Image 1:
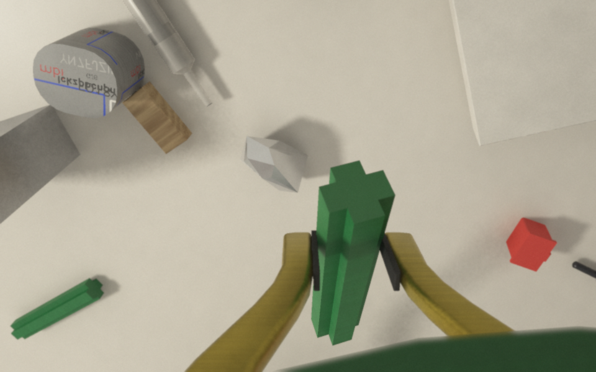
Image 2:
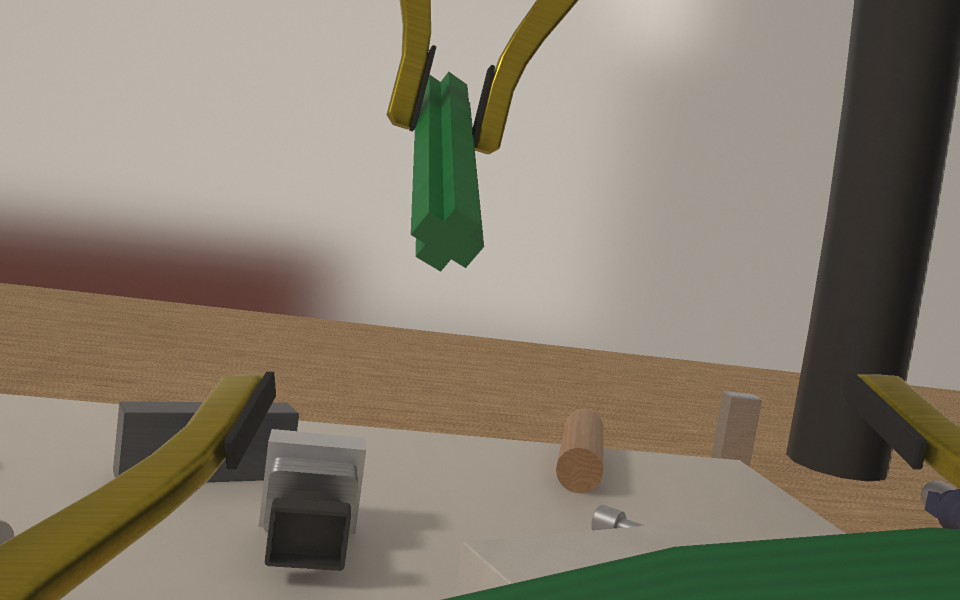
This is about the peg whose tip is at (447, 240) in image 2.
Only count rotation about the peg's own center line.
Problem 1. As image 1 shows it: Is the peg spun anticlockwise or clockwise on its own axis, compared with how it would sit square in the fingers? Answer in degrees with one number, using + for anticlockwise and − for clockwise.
17
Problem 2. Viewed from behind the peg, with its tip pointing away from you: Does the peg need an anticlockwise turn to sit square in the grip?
No
